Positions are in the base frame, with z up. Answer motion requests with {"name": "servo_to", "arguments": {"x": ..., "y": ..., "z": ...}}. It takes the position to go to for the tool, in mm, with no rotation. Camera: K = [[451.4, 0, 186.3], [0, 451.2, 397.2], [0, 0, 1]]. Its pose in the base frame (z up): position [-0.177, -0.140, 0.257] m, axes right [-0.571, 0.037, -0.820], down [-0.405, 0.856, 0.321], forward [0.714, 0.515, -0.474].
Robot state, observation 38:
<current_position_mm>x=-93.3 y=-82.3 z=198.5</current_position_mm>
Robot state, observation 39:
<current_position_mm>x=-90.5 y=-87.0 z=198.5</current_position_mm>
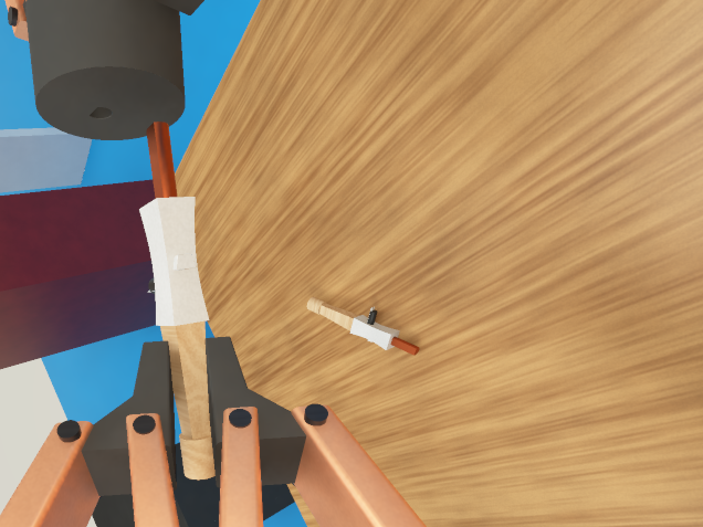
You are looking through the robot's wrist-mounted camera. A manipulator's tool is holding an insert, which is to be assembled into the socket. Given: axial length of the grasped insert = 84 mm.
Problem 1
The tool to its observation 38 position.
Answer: {"name": "servo_to", "arguments": {"x": -93.3, "y": -82.3, "z": 198.5}}
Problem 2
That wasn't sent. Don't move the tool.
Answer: {"name": "servo_to", "arguments": {"x": -90.5, "y": -87.0, "z": 198.5}}
